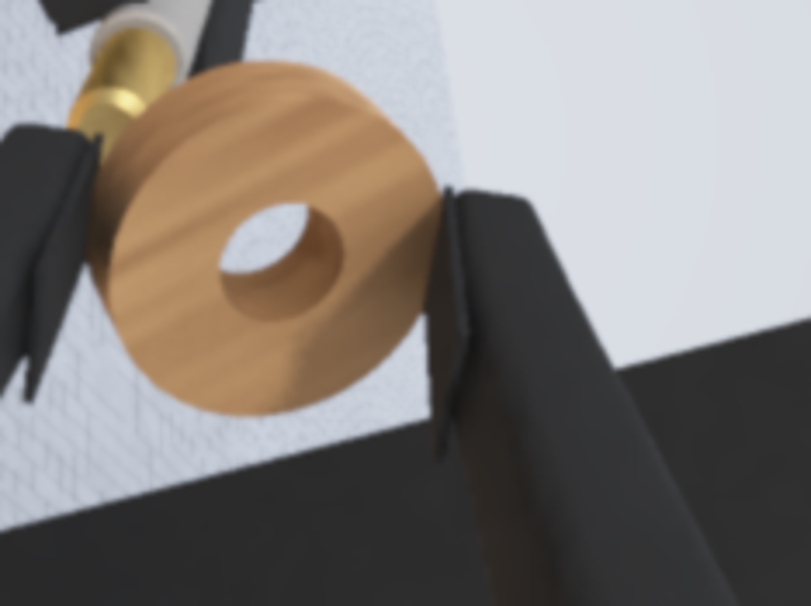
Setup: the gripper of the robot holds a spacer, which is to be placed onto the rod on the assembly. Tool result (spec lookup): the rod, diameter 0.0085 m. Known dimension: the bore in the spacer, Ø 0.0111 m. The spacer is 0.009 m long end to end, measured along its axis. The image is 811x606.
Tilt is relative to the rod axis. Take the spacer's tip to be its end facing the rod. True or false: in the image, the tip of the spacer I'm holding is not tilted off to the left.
False
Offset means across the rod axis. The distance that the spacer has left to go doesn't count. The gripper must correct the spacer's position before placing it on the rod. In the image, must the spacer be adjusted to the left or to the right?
To the left
